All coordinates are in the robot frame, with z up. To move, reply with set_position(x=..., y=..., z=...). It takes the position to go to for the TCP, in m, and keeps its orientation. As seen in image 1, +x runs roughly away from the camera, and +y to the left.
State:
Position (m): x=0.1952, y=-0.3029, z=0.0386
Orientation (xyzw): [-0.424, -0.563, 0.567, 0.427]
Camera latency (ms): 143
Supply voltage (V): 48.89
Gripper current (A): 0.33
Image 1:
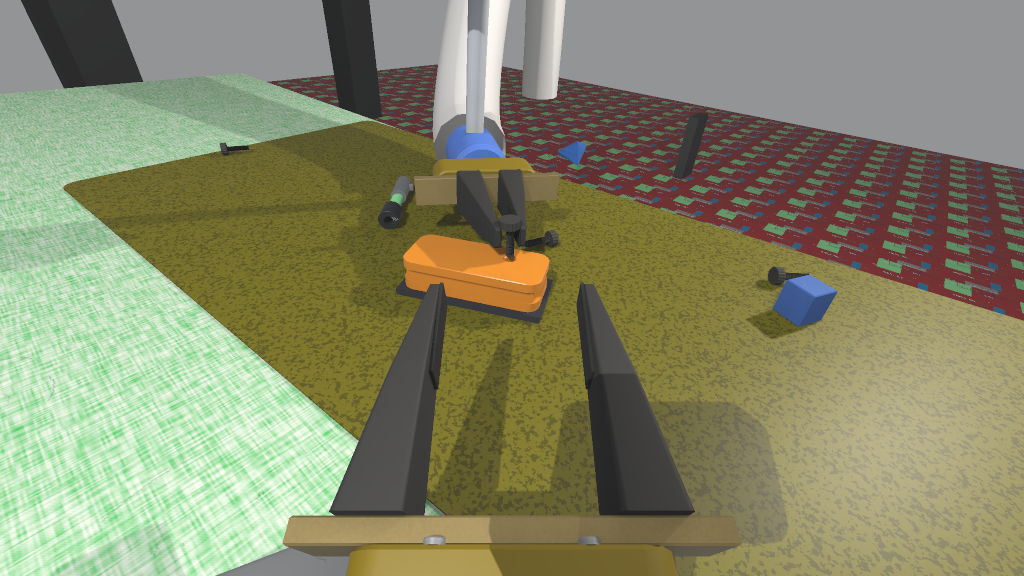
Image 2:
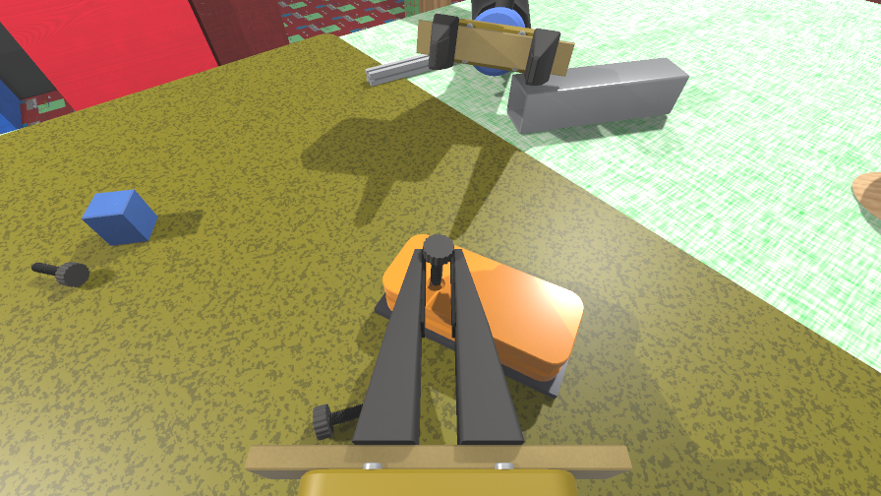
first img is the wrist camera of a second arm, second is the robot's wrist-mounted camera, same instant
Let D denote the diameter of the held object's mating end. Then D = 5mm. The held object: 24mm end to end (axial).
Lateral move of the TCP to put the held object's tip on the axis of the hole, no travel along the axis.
set_position(x=0.1951, y=-0.3029, z=0.0386)
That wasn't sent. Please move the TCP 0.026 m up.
set_position(x=0.1952, y=-0.3029, z=0.0646)
